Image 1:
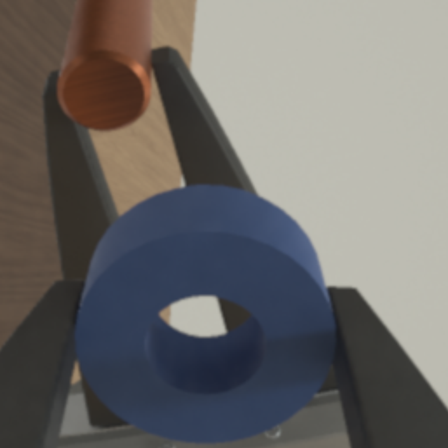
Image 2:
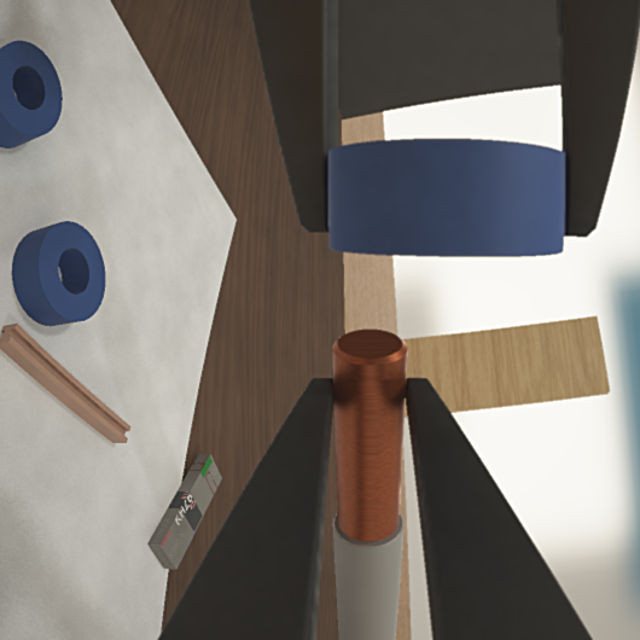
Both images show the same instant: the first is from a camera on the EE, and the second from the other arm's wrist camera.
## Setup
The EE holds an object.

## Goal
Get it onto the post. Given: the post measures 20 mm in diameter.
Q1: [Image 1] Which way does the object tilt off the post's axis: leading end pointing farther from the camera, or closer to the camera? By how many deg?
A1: Farther, 12°
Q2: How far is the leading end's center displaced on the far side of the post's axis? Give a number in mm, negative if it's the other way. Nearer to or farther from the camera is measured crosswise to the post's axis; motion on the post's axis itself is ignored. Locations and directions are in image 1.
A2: 23.5
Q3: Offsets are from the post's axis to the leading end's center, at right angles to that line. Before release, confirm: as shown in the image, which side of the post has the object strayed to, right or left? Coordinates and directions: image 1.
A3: Right
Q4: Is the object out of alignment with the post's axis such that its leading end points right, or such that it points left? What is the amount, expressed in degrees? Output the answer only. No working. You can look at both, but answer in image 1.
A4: Right, 3°
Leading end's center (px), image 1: [205, 291]
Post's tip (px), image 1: [103, 95]
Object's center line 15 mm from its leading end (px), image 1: [205, 335]
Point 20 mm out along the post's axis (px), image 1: [97, 148]
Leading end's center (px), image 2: [446, 248]
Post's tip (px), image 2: [370, 342]
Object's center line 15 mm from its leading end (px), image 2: [446, 171]
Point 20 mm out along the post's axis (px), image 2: [370, 271]
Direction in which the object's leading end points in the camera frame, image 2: [0.01, 0.98, 0.19]
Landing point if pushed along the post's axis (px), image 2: [436, 399]
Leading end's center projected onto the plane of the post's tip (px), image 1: [197, 185]
